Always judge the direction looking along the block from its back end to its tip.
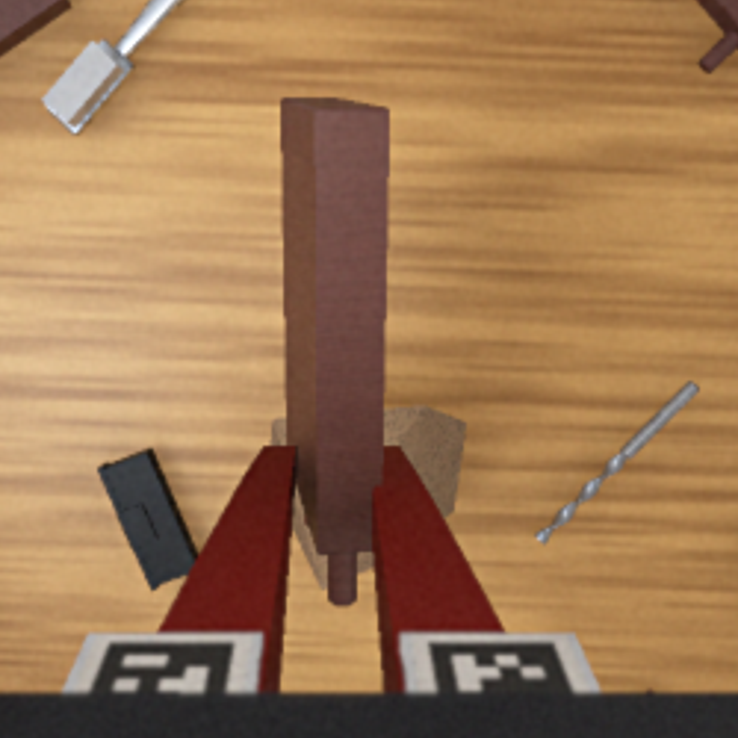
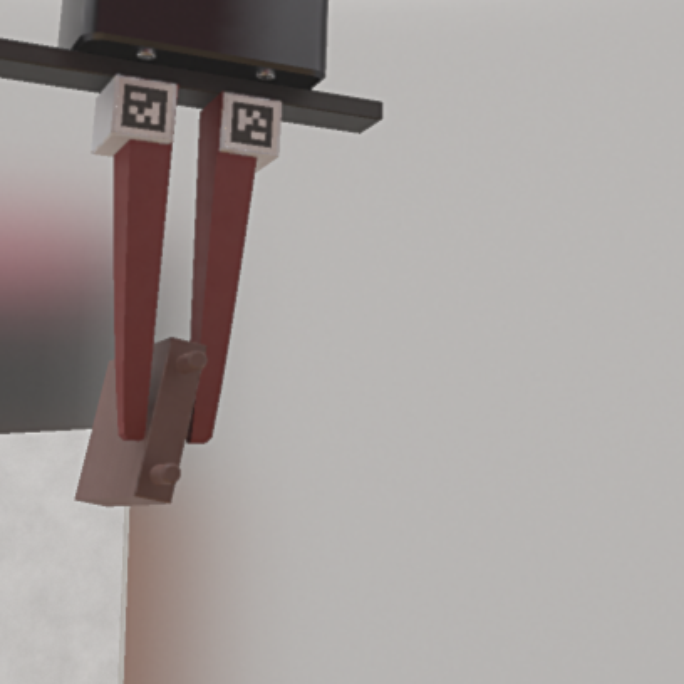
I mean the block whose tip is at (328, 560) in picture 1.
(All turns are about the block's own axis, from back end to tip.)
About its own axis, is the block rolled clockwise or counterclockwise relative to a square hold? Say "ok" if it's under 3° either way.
Counterclockwise

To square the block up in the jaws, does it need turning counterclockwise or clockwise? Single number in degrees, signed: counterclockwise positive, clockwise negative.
-9
